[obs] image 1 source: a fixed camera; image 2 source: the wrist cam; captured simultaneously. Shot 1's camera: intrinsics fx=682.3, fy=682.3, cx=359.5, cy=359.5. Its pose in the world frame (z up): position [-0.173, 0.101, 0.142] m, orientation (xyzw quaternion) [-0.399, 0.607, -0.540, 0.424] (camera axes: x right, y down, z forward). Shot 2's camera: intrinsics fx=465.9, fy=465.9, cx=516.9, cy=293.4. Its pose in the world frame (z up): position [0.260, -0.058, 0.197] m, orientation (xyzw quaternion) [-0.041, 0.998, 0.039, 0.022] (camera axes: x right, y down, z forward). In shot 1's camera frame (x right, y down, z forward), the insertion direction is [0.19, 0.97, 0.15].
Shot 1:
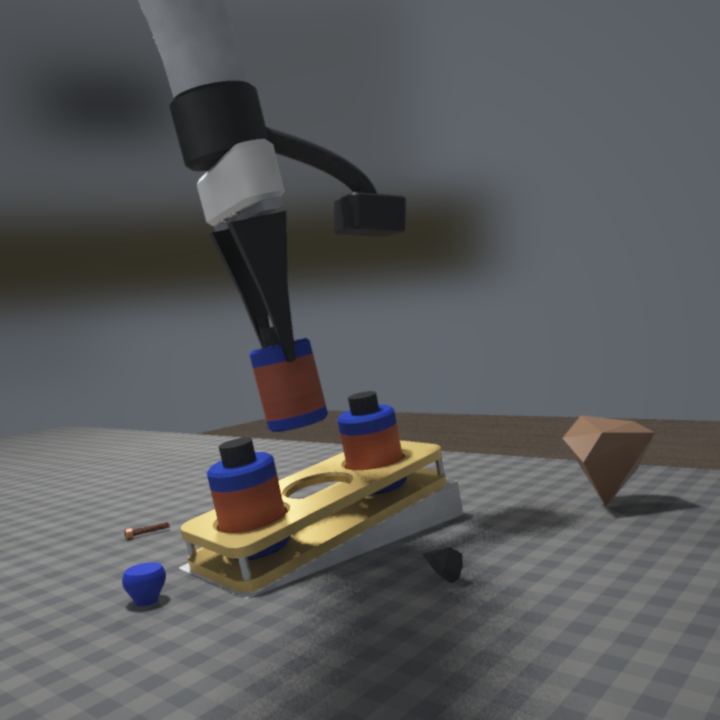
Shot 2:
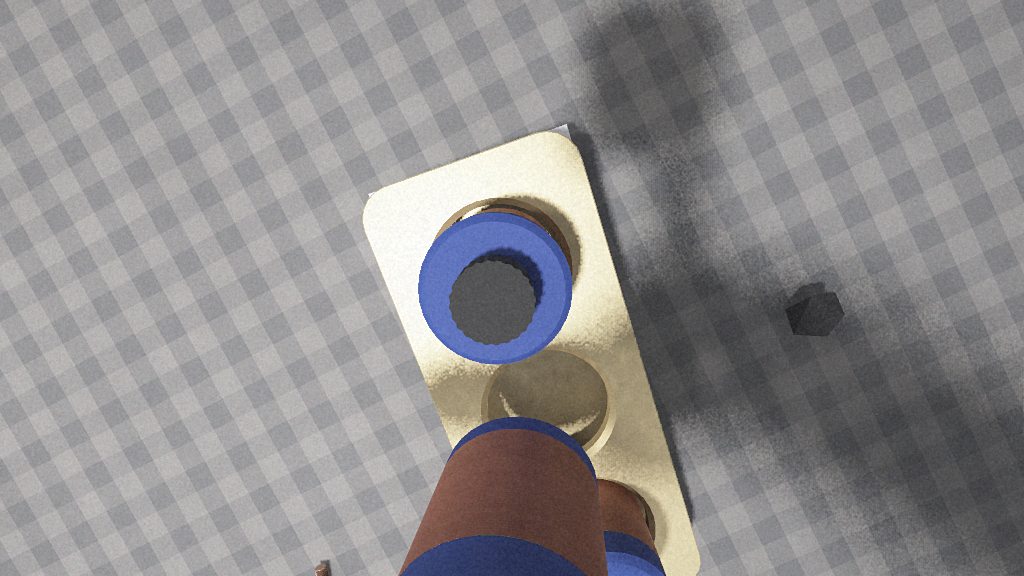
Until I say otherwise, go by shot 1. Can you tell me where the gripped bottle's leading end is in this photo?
[299, 424]
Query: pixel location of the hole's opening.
[317, 484]
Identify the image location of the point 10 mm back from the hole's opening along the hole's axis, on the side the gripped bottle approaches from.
[314, 470]
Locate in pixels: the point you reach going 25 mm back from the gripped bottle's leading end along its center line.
[289, 387]
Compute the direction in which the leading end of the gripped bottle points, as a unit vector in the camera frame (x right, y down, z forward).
[0.24, 0.97, 0.07]
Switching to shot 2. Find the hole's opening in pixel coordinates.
[548, 410]
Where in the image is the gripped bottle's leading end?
[520, 482]
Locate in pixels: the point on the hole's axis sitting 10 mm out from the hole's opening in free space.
[550, 424]
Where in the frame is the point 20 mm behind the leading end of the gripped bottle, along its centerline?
[512, 537]
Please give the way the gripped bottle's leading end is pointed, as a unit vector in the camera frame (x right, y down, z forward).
[0.10, -0.22, 0.97]
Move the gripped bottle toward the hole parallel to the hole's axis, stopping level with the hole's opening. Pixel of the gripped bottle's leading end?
[520, 413]
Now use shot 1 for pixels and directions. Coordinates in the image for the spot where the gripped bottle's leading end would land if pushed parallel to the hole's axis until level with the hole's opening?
[311, 481]
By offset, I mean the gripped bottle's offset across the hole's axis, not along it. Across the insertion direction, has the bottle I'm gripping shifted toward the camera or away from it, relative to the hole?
It has shifted away from the camera.
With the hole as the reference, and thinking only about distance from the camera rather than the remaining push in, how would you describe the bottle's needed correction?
Closer to the camera
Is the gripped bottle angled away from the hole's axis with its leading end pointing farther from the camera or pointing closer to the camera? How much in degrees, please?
5° closer
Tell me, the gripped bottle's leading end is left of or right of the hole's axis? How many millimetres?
3.7 mm left
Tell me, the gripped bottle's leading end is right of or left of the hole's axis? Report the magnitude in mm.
3.7 mm left
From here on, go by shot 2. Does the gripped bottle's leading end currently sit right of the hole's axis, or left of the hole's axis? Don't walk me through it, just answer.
left
